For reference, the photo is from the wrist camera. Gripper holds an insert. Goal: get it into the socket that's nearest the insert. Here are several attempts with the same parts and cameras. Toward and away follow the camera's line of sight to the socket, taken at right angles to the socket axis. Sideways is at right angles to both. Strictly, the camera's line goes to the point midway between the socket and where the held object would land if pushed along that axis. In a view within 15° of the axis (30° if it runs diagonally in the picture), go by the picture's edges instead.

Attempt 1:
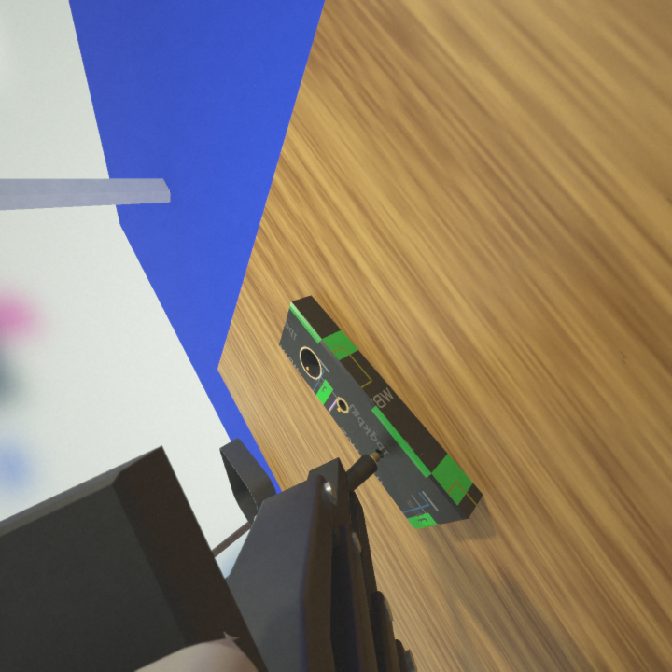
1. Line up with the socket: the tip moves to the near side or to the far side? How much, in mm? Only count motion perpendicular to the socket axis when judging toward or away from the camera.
0.1 mm to the far side
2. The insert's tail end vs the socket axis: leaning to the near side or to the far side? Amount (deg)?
0.2° to the near side
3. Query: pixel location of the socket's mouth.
x=379, y=453
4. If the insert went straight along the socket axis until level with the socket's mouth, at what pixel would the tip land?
x=379, y=453
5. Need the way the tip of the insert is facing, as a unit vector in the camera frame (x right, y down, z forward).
[0.73, -0.34, 0.60]

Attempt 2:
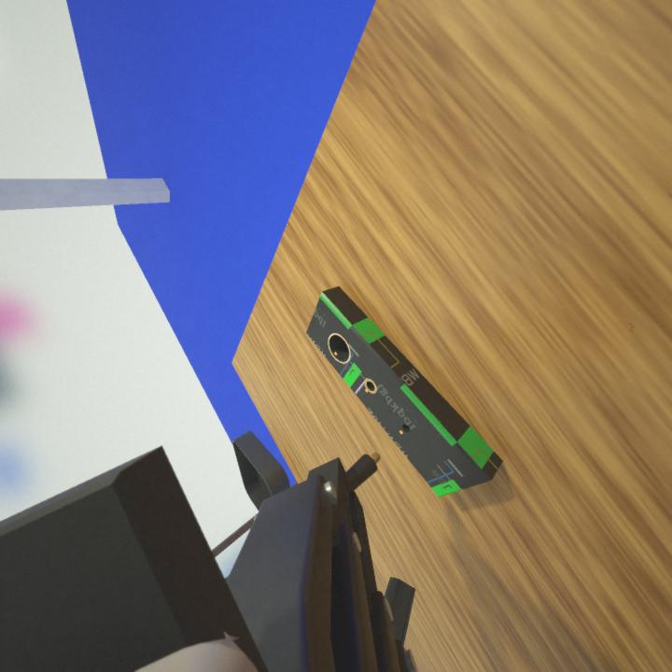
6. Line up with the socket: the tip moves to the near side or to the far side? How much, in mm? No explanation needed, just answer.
0.0 mm
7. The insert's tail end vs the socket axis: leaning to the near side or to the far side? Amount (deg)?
0.0°
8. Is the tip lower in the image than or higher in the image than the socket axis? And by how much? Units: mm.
0.0 mm
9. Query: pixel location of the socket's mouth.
x=406, y=428
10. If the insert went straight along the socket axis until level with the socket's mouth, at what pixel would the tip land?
x=406, y=428
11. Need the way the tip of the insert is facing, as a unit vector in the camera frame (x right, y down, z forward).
[0.73, -0.34, 0.60]

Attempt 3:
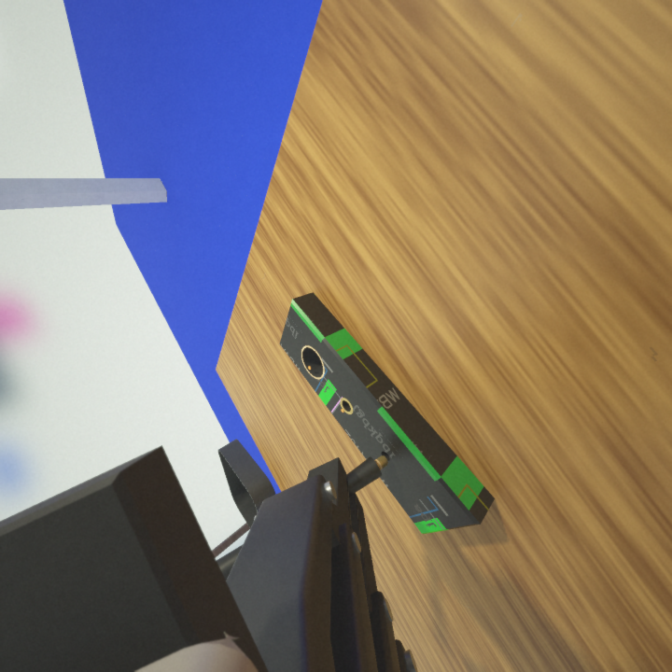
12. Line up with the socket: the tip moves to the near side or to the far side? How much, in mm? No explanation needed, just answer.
2.1 mm to the far side
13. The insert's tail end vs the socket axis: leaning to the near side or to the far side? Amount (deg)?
15.6° to the far side
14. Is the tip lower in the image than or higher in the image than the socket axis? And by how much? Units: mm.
1.1 mm lower
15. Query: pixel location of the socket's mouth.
x=385, y=456
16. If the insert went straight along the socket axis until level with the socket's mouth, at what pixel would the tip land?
x=388, y=456
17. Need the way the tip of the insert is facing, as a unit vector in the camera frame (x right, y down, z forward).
[0.85, -0.41, 0.33]

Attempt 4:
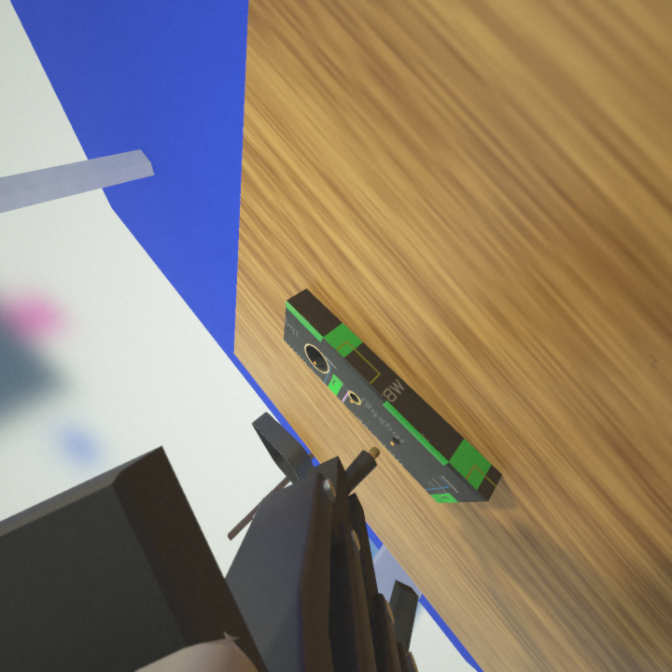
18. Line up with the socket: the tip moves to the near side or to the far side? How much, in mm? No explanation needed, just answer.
2.6 mm to the far side
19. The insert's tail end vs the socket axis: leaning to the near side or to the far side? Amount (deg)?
1.6° to the near side
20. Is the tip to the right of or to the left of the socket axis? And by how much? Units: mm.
4.2 mm left
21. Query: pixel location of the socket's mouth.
x=396, y=441
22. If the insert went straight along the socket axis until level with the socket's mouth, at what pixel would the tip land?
x=391, y=433
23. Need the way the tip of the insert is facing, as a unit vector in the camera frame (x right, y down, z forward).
[0.71, -0.50, 0.49]

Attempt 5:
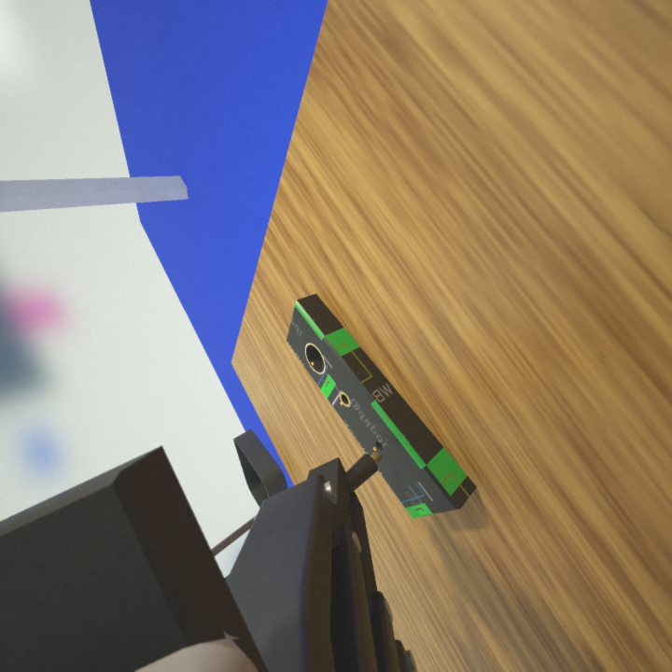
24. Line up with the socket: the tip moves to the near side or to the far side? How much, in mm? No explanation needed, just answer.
5.4 mm to the far side
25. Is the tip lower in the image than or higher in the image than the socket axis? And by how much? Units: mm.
3.2 mm lower
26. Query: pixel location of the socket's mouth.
x=379, y=445
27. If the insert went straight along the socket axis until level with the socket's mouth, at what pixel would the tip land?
x=387, y=447
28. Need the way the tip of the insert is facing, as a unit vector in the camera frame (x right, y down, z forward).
[0.75, -0.37, 0.55]
